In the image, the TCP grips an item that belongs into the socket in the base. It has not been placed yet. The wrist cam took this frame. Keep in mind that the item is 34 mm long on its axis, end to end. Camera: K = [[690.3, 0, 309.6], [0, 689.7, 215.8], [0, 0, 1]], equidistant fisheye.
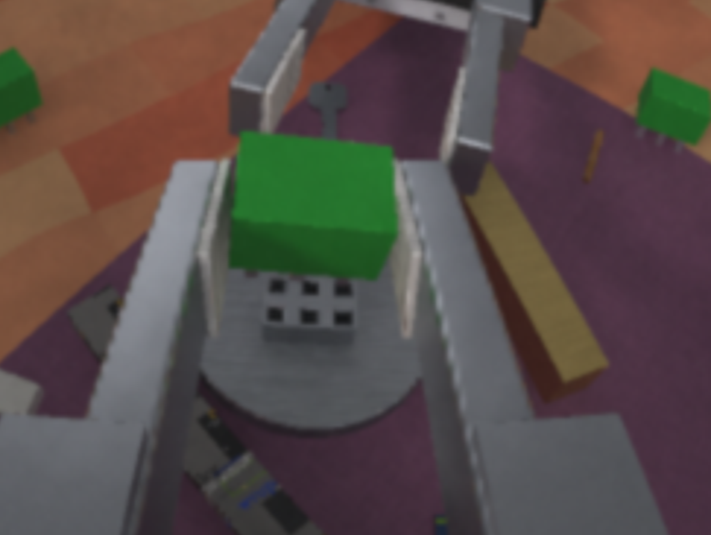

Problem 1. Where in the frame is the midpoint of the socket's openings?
(310, 300)

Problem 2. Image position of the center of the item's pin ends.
(297, 255)

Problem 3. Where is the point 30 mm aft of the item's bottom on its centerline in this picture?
(314, 190)

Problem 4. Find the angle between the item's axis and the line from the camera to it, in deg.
31°

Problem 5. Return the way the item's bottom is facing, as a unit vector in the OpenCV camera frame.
[-0.15, 0.55, 0.82]

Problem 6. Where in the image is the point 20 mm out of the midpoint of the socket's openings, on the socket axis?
(314, 270)

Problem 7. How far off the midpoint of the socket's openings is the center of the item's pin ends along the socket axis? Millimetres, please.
60.9 mm

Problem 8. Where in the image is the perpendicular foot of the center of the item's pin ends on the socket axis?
(323, 192)

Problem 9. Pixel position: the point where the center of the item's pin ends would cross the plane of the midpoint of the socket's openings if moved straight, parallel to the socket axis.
(288, 356)

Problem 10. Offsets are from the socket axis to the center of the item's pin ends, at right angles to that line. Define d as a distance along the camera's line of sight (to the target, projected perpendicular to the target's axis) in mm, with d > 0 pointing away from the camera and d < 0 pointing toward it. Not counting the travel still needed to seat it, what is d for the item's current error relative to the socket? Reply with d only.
-23.2

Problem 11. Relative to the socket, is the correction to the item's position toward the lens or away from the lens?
Away from the lens

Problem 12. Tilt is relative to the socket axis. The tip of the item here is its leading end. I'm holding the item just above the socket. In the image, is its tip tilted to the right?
No

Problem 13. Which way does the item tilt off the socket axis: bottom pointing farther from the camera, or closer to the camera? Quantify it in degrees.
farther, 4°

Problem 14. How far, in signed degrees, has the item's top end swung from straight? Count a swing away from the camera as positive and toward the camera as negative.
-4°

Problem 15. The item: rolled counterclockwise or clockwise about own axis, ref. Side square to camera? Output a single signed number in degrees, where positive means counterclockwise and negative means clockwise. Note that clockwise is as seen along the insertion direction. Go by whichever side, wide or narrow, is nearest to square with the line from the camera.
12
